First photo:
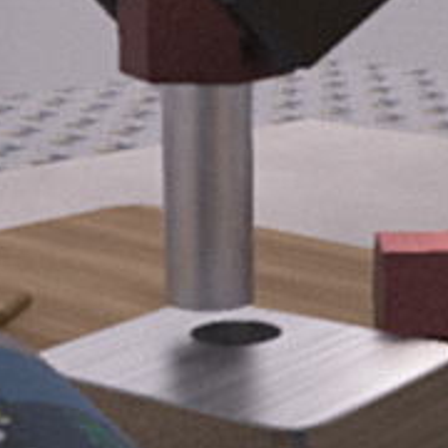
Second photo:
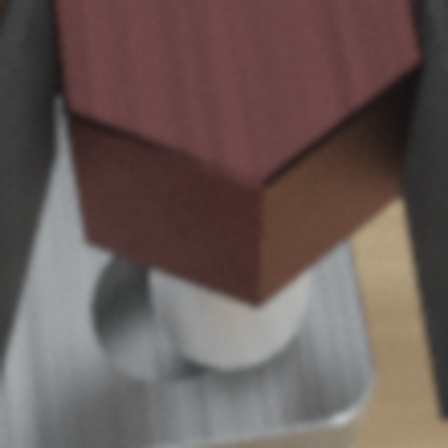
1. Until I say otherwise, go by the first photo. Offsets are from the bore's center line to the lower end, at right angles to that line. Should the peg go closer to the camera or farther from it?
Closer
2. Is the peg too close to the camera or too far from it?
Too far
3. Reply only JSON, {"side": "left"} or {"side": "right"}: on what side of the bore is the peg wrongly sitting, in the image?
{"side": "left"}
